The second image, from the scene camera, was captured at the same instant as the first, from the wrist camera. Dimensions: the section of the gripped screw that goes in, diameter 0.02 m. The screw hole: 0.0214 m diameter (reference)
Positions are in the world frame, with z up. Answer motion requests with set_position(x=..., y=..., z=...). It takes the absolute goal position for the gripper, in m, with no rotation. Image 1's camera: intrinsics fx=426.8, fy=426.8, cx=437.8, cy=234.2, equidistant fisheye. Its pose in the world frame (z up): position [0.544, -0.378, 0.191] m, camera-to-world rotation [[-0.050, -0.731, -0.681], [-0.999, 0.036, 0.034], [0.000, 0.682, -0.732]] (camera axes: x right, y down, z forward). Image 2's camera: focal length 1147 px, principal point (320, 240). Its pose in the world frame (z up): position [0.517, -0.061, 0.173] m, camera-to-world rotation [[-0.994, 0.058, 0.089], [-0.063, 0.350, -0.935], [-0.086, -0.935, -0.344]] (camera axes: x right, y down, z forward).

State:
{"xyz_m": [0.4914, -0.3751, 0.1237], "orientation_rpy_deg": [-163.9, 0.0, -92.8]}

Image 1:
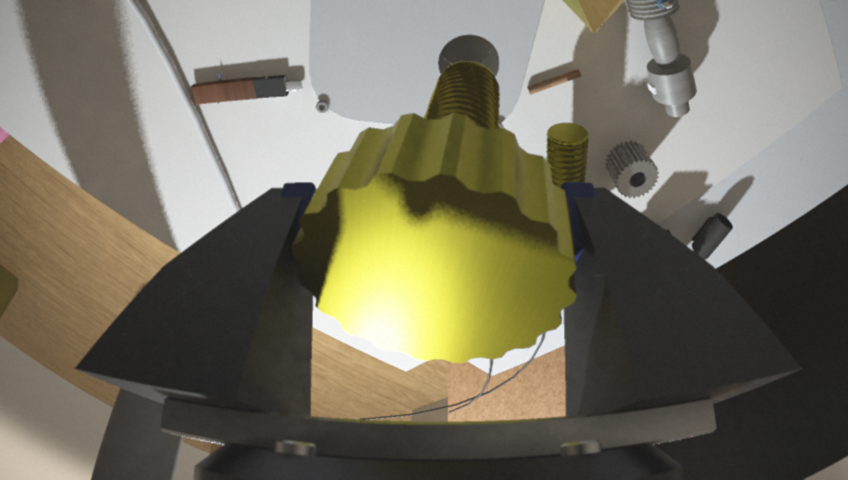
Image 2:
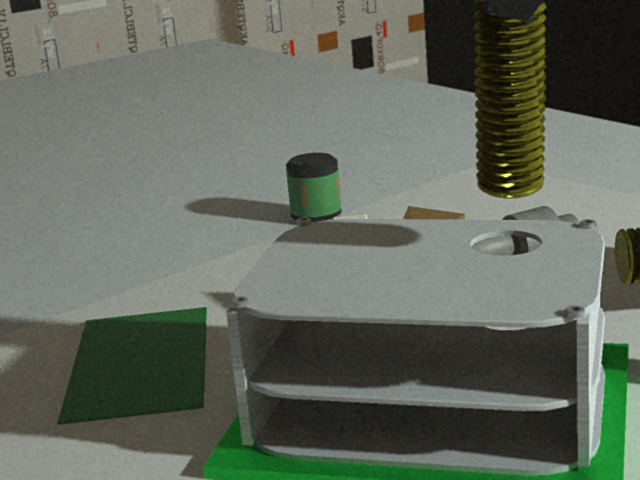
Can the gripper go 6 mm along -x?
set_position(x=0.4854, y=-0.3751, z=0.1237)
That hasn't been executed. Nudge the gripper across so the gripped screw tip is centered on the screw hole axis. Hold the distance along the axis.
set_position(x=0.4930, y=-0.3766, z=0.1237)
